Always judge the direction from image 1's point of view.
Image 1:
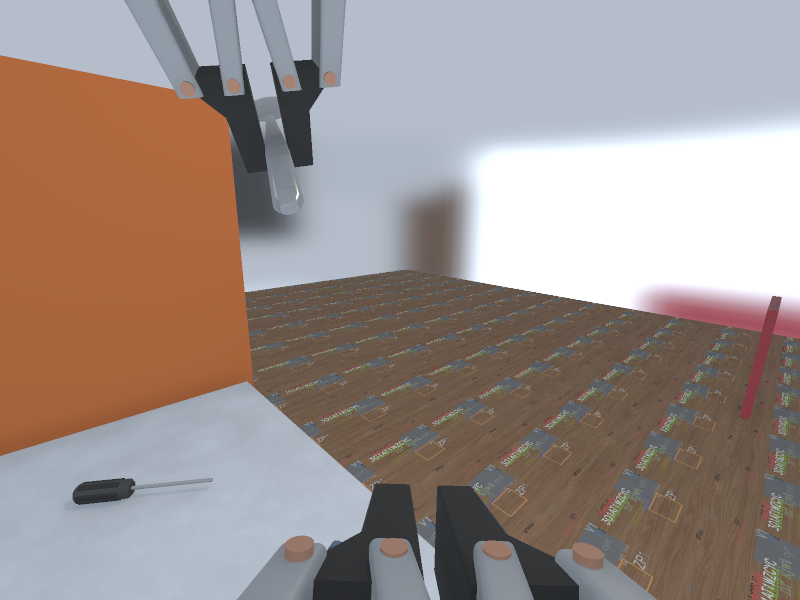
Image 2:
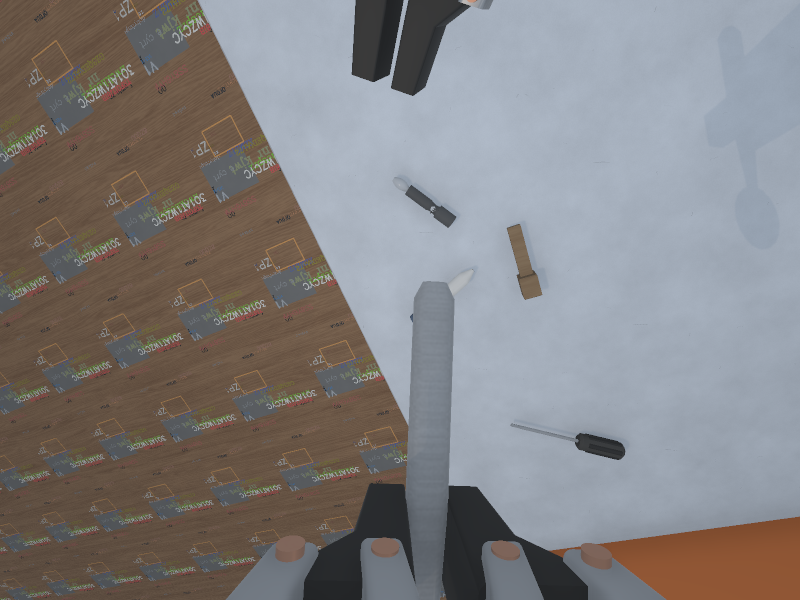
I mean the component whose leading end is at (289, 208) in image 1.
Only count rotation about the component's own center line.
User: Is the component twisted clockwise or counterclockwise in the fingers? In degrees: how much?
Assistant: counterclockwise, 5 degrees

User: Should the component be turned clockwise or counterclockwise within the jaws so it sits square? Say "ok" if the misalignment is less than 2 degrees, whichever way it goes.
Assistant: clockwise
